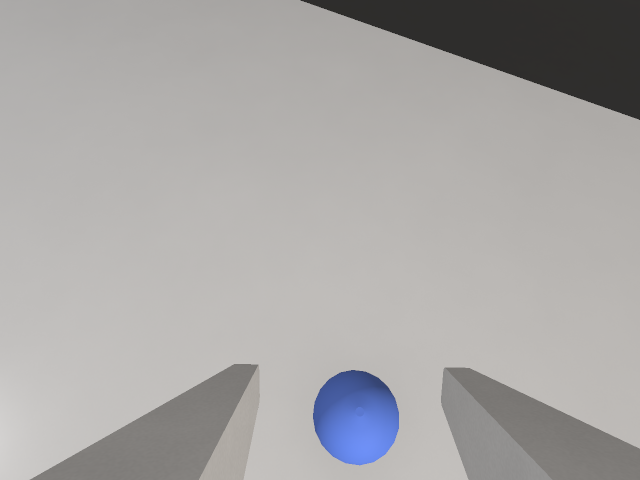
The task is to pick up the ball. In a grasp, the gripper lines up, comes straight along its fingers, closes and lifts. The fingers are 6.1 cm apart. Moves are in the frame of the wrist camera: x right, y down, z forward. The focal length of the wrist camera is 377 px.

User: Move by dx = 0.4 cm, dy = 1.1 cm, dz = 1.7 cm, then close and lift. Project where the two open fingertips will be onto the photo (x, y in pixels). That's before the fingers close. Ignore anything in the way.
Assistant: (276, 392) and (436, 395)

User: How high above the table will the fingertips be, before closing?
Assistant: 3.1 cm

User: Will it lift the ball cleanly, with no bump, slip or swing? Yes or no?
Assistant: No
